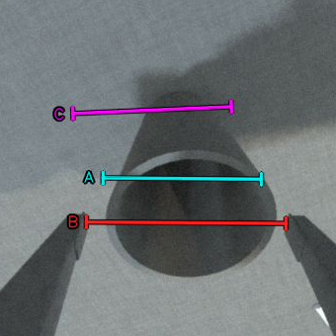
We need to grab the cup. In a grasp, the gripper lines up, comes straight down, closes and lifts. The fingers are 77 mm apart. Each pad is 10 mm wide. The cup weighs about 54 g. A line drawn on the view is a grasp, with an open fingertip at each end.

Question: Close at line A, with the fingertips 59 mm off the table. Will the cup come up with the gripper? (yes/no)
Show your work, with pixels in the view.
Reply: Open fingertips: (103, 177) and (261, 179)
Way in: clear.
The fingers overlap it by 32 mm from their tips.
Width at the pads: 64 mm
Once gripped, the pads press on it head-on.
Weight: about 54 g
Center of mass: (183, 160), 1 mm horizontally from the middle of where it's gripped
The pads can hold that.
Answer: yes
